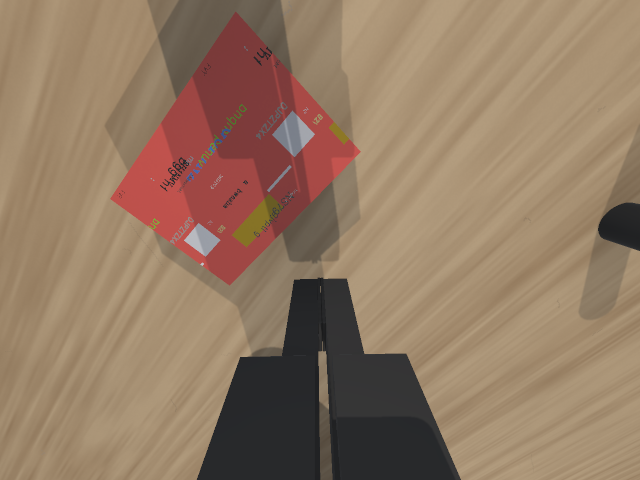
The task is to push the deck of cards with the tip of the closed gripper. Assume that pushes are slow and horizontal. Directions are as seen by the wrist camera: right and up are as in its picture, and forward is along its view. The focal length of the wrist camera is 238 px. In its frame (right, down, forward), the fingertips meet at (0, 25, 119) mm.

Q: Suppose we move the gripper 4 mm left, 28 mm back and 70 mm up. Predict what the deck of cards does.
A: It slides, and turns counterclockwise by about 35° (seen from above).

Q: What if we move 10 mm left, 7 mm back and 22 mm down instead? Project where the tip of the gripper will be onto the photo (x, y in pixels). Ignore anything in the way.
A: (298, 339)
